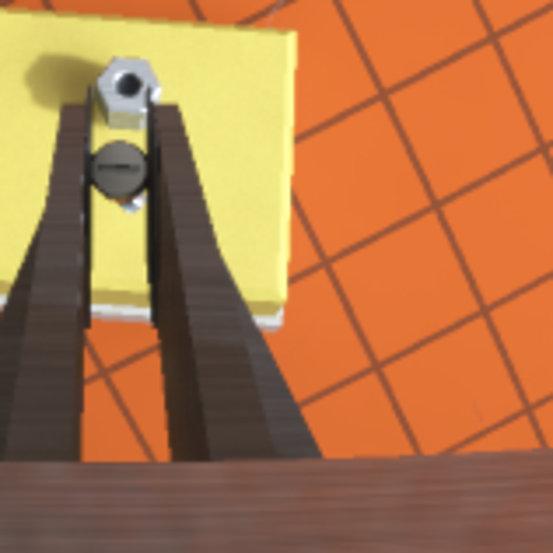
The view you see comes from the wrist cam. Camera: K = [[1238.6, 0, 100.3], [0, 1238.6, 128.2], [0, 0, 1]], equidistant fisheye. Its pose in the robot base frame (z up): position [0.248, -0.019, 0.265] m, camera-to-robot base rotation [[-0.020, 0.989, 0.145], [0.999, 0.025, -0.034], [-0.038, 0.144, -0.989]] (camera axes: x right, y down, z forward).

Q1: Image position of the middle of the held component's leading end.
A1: [131, 199]
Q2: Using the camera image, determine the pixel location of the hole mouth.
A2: [128, 84]
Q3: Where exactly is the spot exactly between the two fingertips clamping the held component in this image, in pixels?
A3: [118, 166]
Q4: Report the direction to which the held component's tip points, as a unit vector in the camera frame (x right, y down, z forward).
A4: [0.09, 0.23, 0.97]
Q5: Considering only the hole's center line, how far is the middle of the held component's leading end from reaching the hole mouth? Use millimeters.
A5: 28.7 mm
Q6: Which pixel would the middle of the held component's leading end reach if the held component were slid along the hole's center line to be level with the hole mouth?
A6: [127, 245]
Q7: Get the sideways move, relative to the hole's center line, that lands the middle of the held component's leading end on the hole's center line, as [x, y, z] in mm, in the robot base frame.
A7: [-25.6, -0.6, -13.1]
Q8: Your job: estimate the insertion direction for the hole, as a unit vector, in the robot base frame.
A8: [0.46, -0.02, -0.89]
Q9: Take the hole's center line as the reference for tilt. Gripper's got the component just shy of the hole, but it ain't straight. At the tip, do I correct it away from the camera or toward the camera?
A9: Toward
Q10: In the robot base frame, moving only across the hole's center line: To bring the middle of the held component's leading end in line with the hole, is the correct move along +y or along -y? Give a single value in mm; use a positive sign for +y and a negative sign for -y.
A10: -0.6
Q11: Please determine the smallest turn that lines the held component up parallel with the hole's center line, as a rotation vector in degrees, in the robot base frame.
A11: [-5, -5, -2]
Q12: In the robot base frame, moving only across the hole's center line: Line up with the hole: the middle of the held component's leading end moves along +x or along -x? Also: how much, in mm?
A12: 25.6 mm -x
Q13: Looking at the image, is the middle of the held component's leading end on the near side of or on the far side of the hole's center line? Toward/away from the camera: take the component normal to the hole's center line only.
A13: near side
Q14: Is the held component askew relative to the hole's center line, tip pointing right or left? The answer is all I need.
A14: right
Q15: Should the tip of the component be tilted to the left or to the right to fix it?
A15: The tip should be tilted to the left.
